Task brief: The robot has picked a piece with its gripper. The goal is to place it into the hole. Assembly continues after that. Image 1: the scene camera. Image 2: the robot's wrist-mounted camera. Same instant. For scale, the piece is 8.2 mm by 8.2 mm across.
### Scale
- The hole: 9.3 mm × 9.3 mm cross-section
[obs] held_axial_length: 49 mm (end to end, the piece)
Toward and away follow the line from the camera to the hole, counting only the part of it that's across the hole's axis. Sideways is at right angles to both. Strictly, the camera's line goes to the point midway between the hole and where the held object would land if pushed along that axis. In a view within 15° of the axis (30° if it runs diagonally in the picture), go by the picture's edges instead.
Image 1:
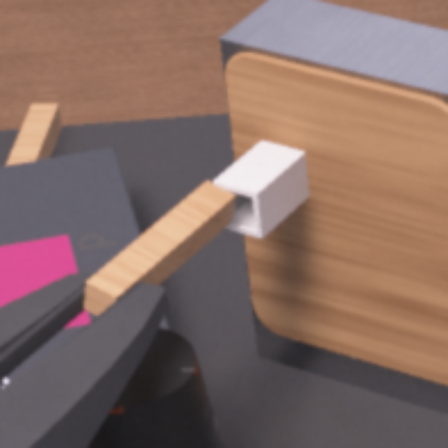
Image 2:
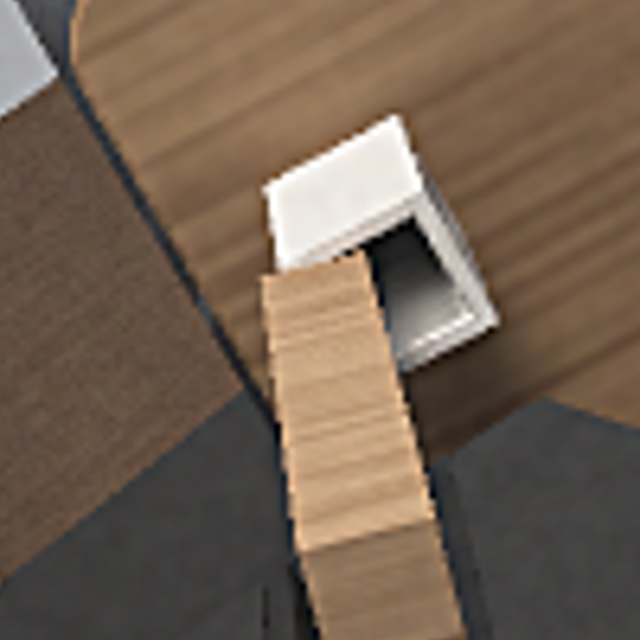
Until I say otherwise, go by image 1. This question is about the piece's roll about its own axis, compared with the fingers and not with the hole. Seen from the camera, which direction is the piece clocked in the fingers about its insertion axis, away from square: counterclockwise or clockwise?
clockwise
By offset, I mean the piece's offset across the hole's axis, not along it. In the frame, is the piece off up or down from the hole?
up
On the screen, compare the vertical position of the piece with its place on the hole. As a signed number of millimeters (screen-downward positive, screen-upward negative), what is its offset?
-4 mm
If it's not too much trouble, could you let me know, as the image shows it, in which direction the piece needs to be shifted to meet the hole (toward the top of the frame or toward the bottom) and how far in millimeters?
Toward the bottom of the frame, 4 mm
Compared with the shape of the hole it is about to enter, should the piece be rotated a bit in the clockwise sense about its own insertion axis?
No
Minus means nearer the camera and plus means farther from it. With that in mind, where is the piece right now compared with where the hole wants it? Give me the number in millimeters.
+3 mm
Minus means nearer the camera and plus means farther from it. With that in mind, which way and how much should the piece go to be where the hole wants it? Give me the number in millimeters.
-3 mm
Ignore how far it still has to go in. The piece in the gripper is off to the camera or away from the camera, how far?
Away from the camera, 3 mm.
